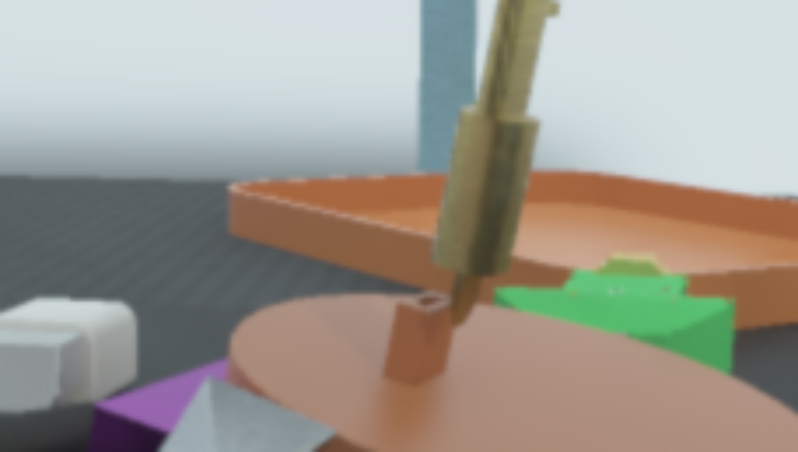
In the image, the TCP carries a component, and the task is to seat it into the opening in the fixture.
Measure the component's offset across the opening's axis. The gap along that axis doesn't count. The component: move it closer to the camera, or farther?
Farther
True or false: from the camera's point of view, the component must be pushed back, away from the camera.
True
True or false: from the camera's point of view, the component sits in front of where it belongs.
True
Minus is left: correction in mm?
-5.5 mm
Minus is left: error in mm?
5.5 mm
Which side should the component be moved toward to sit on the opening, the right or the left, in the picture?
left
